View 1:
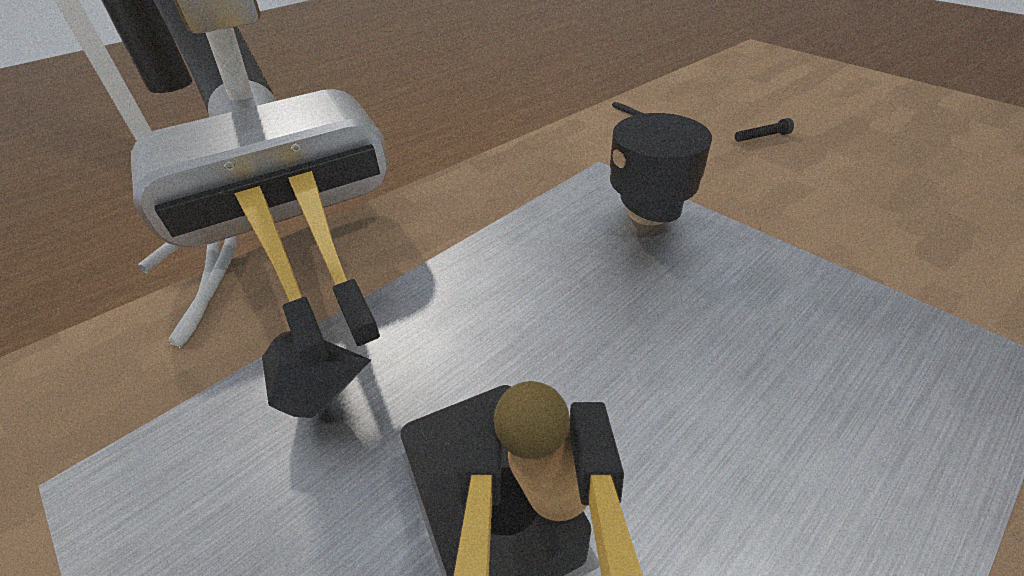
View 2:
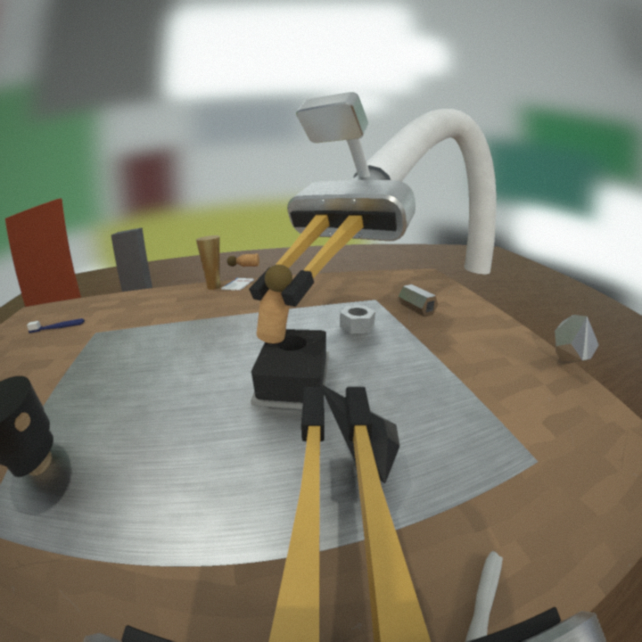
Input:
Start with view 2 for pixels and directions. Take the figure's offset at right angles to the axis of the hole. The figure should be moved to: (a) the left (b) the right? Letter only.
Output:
b

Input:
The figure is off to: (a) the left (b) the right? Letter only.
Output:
a

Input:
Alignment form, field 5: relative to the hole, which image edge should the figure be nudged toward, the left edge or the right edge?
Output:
Right edge

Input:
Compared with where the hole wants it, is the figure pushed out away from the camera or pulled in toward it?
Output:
Pushed out

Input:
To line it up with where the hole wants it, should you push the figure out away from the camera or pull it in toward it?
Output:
Pull in

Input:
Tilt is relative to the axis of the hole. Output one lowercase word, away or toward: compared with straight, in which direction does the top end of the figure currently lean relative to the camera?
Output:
toward

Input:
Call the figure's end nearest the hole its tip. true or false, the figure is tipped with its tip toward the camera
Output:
false

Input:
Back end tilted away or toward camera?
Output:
toward

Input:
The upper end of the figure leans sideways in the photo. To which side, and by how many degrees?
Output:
Right, 12°

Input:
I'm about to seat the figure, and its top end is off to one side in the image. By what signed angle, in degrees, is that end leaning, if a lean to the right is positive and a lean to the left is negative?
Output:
12°

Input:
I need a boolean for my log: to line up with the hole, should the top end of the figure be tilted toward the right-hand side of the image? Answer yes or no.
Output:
no
